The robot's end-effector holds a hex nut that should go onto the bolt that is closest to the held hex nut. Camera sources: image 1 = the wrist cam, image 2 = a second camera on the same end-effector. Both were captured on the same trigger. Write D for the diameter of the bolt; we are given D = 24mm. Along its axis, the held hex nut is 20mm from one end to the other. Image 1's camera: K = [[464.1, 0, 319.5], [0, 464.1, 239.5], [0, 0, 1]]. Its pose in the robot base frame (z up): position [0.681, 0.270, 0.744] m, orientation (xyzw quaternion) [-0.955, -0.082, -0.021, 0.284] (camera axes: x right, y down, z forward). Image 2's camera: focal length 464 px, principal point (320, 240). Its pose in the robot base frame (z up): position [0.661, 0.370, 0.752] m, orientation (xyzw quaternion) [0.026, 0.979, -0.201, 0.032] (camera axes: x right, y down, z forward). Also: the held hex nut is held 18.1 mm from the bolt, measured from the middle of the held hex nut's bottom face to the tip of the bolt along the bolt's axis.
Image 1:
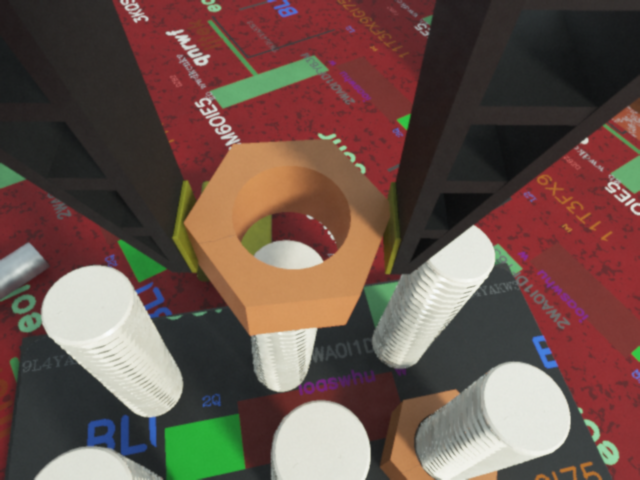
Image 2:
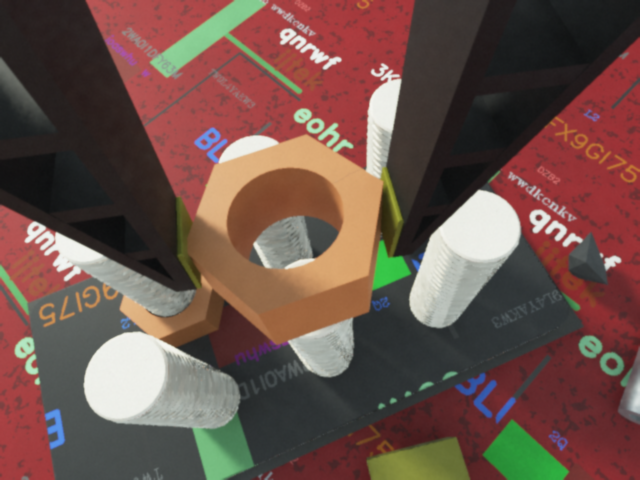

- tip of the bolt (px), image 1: (286, 273)
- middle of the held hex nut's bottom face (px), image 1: (289, 255)
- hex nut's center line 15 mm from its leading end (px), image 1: (291, 226)
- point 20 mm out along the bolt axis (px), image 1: (289, 234)
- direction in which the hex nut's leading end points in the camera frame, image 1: [-0.09, 0.45, 0.89]
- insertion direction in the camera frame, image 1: [-0.09, 0.54, 0.84]
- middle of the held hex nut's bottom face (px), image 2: (298, 258)
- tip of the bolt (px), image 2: (309, 297)
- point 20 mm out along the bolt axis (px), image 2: (301, 273)
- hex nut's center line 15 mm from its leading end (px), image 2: (288, 228)
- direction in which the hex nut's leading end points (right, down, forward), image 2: [0.10, 0.48, 0.87]
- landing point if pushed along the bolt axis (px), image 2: (305, 281)
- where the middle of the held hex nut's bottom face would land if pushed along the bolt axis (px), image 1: (286, 288)
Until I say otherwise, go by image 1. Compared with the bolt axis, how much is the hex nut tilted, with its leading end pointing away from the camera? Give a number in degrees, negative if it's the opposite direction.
6
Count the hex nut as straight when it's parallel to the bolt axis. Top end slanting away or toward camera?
toward
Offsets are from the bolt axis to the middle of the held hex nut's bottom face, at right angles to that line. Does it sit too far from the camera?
No.
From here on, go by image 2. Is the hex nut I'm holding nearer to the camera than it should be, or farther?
It's farther than it should be.
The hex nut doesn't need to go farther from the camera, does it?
No, it doesn't.
